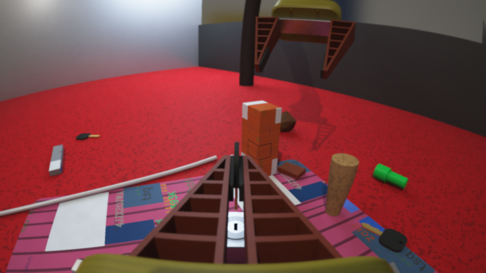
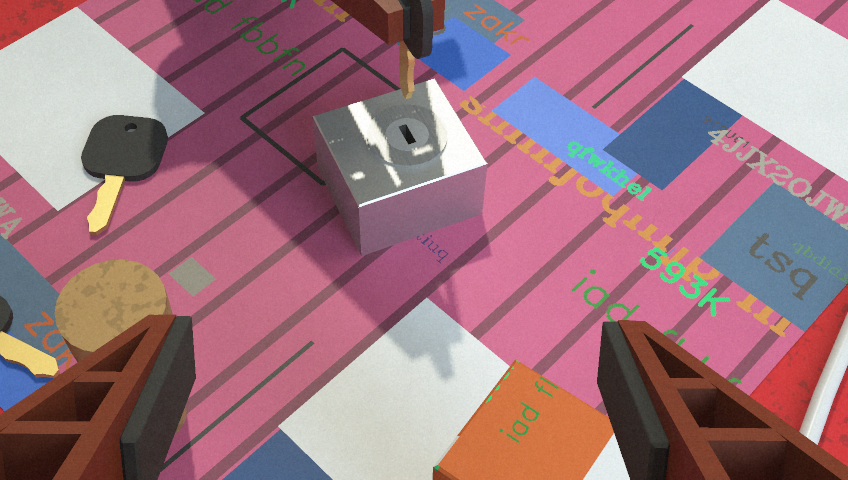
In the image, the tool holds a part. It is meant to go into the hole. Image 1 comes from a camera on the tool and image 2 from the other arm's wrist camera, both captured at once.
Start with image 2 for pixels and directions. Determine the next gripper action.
It's lined up and straight, so push it straight in.
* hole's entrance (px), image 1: (235, 226)
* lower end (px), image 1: (236, 209)
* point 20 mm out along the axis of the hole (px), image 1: (236, 205)
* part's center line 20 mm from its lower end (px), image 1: (236, 185)
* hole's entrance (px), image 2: (407, 134)
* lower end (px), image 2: (407, 96)
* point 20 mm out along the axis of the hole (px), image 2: (407, 87)
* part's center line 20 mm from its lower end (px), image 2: (407, 44)
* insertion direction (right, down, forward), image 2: [-0.02, 0.58, 0.81]
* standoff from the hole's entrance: 16.4 mm
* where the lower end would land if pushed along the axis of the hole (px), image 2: (406, 133)
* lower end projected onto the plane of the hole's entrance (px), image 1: (235, 226)
